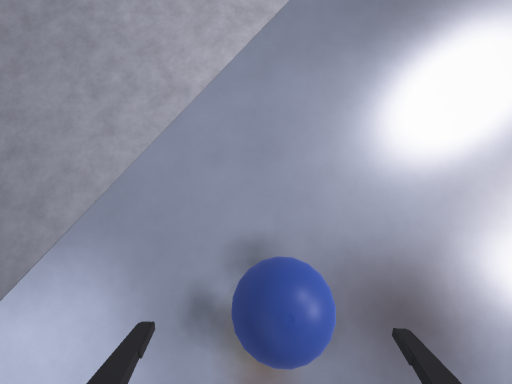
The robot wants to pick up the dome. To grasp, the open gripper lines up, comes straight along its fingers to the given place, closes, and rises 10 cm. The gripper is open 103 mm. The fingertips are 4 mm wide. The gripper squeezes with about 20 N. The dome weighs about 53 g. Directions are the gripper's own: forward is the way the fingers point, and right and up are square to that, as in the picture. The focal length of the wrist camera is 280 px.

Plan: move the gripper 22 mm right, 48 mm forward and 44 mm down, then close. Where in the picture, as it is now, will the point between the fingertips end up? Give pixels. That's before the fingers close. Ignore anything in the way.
(300, 328)

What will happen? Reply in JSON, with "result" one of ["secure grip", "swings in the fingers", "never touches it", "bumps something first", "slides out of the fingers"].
{"result": "secure grip"}
